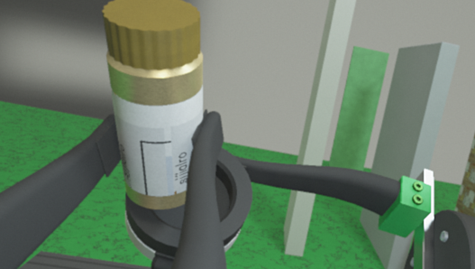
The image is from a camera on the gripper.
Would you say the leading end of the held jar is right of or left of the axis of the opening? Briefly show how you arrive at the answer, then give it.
Leading end at (165, 185), opening at (192, 189)
Gap along the axis ≈ 9.3 mm
Pushed straight in, it lands at (163, 197)
Its miss has a component of 26.8 px left
Scale that way ≈ 2.5 px/mm
Offset = 26.8 / 2.5 = 10.7 mm
So: left
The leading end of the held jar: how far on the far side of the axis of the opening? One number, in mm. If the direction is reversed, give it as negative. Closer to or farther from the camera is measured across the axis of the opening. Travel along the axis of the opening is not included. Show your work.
Leading end at (165, 185), opening at (192, 189)
Gap along the axis ≈ 9.3 mm
Pushed straight in, it lands at (163, 197)
Its miss has a component of 12.2 px toward the camera
Scale that way ≈ 2.15 px/mm
Offset = 12.2 / 2.15 = 5.7 mm
So: -5.7
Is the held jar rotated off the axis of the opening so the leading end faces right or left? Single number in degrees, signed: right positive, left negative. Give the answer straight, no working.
10
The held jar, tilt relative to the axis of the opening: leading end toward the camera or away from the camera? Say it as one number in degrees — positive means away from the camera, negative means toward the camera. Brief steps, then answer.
Leading end at (165, 185)
50 mm back along its center line: (157, 74)
If it were straight, that would be at (177, 104)
The difference has a component of 30.7 px away from the camera
At about 2.38 px/mm, that's 30.7 / 2.38 = 12.9 mm
Its back end leans asin(12.9 / 50) = 15° that way, so its leading end points toward the camera
So: -15
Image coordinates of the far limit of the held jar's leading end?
(171, 165)
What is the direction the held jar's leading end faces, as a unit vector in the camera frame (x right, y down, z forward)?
[-0.16, 0.80, 0.59]
